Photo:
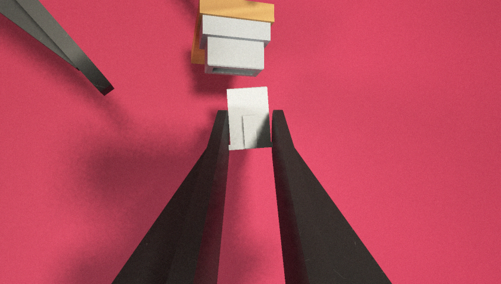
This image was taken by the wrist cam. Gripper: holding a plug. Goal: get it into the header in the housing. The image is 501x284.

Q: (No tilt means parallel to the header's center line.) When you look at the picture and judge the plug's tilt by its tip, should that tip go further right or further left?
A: The tip should go further right.
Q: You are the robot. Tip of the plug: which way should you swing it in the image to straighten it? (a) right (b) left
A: a
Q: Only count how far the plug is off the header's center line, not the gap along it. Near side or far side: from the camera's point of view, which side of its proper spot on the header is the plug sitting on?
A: Far side
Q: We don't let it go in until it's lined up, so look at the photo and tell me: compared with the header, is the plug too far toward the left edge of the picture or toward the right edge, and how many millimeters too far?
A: Toward the right edge, 5.0 mm
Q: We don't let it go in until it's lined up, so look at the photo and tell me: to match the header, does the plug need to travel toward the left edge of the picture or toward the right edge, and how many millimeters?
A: Toward the left edge, 5.0 mm
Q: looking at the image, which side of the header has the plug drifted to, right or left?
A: right
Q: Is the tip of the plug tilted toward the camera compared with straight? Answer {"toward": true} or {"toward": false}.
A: {"toward": true}
